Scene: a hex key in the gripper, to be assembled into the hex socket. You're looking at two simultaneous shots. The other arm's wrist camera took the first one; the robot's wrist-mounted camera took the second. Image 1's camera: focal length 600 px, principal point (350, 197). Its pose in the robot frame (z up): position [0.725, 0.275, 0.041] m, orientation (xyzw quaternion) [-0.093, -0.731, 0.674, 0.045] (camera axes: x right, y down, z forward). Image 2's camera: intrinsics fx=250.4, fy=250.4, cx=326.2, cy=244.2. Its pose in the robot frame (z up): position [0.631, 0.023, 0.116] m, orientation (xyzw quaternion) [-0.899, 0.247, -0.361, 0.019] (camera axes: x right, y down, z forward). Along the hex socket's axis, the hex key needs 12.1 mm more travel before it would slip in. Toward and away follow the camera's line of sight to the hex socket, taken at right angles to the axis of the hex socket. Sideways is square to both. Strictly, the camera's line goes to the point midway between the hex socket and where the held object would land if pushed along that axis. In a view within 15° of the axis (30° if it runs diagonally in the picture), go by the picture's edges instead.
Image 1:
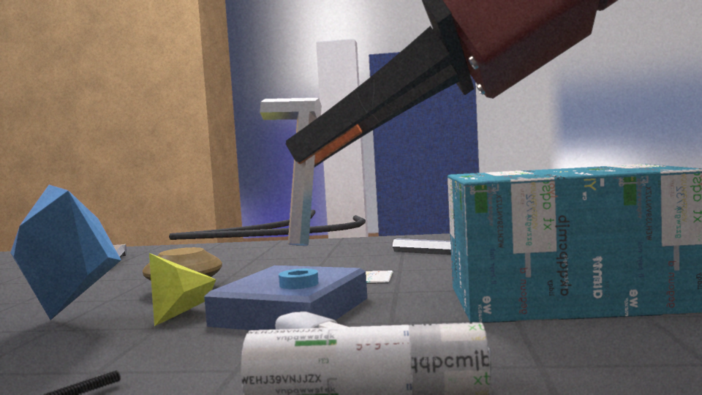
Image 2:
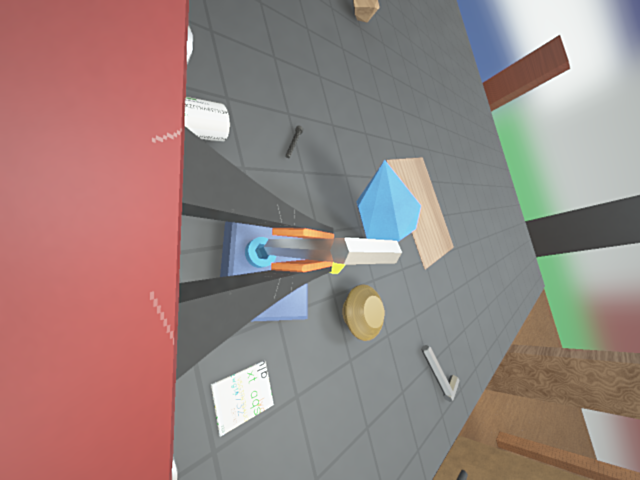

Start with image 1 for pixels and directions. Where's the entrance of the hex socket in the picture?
(298, 272)
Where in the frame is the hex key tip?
(298, 245)
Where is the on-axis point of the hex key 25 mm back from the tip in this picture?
(302, 188)
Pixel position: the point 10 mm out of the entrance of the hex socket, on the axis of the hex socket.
(296, 250)
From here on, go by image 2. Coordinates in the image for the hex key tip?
(272, 246)
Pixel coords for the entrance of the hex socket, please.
(263, 251)
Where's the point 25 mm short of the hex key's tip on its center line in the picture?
(295, 248)
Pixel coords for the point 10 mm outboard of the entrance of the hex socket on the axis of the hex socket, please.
(271, 248)
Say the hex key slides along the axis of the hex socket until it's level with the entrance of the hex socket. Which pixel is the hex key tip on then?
(261, 251)
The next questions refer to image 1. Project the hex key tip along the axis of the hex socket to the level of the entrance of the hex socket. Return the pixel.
(299, 272)
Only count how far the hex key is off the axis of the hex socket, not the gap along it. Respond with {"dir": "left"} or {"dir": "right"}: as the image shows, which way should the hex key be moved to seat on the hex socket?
{"dir": "left"}
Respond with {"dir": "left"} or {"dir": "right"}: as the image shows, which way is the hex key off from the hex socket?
{"dir": "right"}
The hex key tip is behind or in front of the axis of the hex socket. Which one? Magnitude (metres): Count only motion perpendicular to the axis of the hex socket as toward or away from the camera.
in front, 0.0004 m
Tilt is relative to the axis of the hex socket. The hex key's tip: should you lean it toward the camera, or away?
away
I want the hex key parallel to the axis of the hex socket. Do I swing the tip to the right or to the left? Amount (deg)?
right, 8°
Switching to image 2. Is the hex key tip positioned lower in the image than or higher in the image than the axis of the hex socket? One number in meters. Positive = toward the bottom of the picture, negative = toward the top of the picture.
-0.0004
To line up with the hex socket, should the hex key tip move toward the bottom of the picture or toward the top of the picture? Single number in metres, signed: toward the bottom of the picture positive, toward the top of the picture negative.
0.0004
